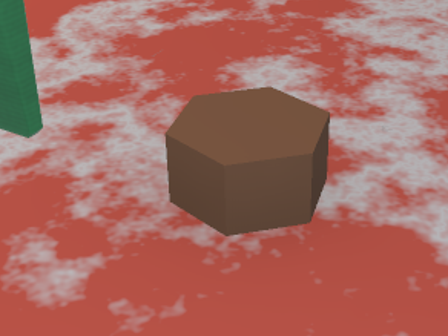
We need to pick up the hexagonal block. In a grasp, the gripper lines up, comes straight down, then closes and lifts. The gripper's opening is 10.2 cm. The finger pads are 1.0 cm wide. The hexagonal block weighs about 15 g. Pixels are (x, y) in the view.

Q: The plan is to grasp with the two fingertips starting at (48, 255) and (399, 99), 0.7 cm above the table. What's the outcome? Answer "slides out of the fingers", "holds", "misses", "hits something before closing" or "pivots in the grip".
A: holds
